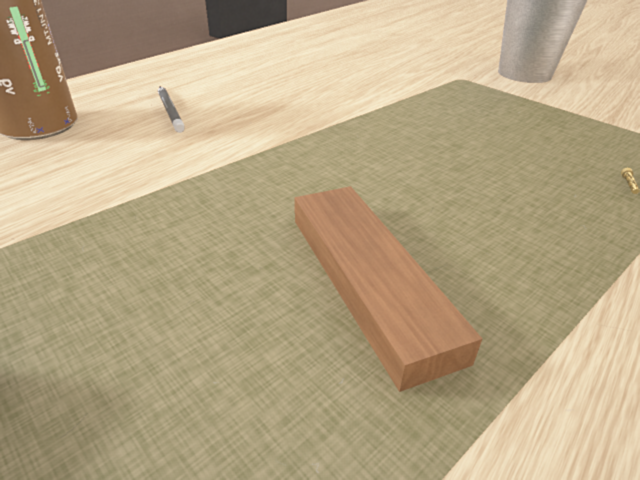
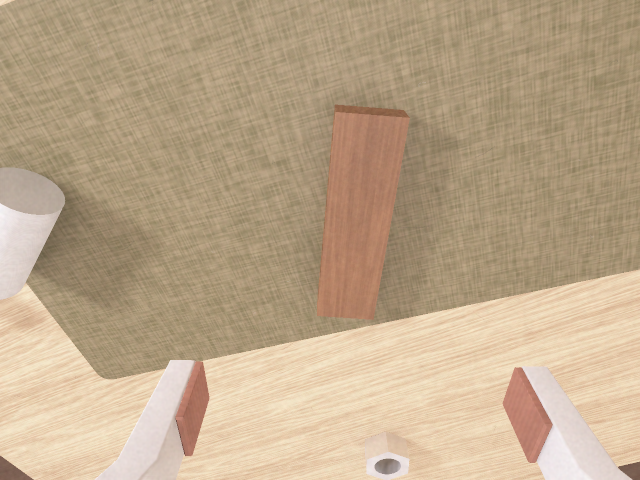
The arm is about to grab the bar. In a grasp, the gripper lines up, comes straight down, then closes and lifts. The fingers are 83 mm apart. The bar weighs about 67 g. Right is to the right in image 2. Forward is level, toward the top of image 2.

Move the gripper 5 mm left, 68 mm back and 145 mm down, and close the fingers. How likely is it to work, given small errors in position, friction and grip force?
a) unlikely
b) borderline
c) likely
a

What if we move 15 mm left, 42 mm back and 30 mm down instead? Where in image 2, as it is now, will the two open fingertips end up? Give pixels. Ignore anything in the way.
(201, 394) and (413, 398)
